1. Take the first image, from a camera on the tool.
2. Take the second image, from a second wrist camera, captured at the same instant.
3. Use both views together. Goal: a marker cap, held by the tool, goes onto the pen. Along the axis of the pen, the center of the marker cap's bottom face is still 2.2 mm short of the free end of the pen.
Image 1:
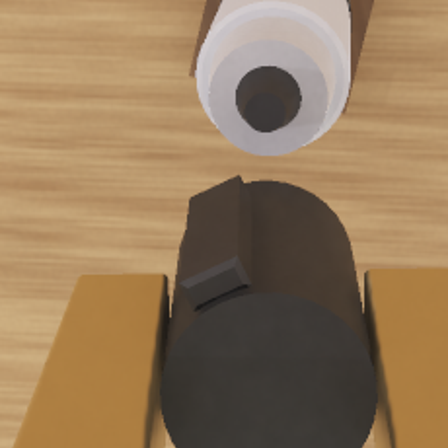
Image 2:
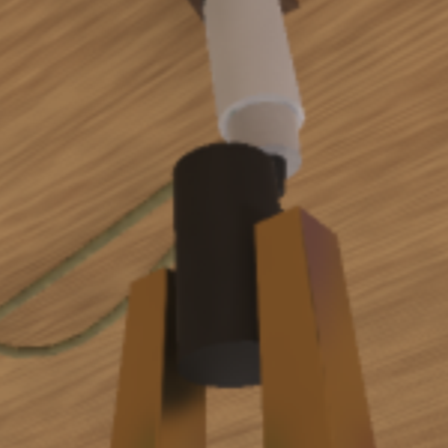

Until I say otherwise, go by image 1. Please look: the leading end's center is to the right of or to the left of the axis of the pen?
Right
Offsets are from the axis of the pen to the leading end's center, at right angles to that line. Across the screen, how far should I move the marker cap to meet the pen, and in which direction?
2 mm to the left
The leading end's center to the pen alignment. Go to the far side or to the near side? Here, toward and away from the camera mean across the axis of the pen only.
Near side
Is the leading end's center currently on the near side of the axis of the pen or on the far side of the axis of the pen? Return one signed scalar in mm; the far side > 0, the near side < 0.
13
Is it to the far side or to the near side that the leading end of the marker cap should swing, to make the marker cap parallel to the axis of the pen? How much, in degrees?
Near side, 1°
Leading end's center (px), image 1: (265, 264)
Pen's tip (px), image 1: (265, 112)
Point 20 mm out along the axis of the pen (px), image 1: (252, 170)
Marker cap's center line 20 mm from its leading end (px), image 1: (267, 343)
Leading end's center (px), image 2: (223, 171)
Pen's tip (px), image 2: (273, 193)
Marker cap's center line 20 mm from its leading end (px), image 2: (232, 290)
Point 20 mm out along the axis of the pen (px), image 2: (293, 303)
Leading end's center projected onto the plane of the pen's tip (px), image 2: (222, 159)
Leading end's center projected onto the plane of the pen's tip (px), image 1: (266, 256)
